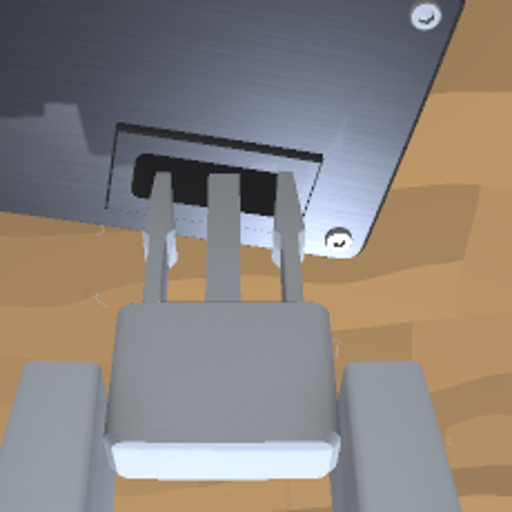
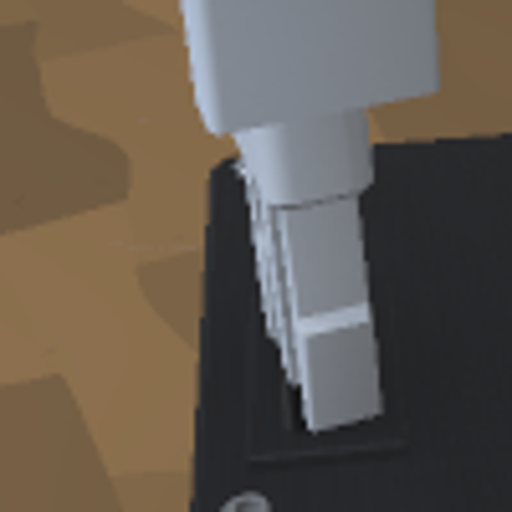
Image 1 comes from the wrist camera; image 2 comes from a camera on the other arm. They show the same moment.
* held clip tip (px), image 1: (224,190)
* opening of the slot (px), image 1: (211,185)
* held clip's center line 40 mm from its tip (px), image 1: (222,419)
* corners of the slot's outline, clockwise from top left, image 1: (136,151), (295,175), (281,218), (129,196)
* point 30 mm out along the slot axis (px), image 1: (210,340)
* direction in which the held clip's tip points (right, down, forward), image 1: [0.01, -0.74, 0.67]
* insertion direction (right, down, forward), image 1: [-0.01, -0.72, 0.70]
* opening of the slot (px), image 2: (323,362)
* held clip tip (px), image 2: (323,370)
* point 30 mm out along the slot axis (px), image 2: (301,101)
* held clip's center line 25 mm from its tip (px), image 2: (294,152)
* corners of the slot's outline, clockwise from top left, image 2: (281,306), (360,299), (370,425), (283,433)
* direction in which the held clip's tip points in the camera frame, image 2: [0.06, 0.91, 0.42]
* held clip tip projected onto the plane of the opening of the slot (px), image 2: (323,373)
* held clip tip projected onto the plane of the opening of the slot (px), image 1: (224,188)
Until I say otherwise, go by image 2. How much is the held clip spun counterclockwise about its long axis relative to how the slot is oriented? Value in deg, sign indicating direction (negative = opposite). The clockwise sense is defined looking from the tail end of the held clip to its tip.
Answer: 12.1
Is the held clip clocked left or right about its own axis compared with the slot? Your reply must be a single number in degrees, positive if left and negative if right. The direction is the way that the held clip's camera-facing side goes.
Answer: -12.1
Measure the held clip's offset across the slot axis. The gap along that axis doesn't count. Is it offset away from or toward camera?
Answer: Toward
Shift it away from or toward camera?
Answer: Away
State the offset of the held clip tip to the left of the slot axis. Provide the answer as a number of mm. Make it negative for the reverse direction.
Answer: 0.2
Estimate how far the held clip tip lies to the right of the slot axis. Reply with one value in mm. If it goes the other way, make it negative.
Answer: -0.2
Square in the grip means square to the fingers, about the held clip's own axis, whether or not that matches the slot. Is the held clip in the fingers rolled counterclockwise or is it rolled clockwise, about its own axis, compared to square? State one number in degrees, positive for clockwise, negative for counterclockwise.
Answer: -1.0
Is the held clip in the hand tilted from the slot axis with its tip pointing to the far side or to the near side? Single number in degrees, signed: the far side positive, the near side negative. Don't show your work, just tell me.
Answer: -0.3
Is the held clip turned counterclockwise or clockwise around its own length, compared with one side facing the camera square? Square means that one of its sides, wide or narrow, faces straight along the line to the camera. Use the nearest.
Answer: counterclockwise
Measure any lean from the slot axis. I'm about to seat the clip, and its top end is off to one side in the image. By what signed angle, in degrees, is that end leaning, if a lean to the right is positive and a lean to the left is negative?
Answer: -2.1°
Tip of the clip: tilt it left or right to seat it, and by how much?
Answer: Left by 2.1°
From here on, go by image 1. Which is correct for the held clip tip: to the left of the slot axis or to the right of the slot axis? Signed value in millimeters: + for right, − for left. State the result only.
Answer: 1.9
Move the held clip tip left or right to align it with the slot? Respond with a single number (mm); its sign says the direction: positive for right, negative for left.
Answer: -1.9
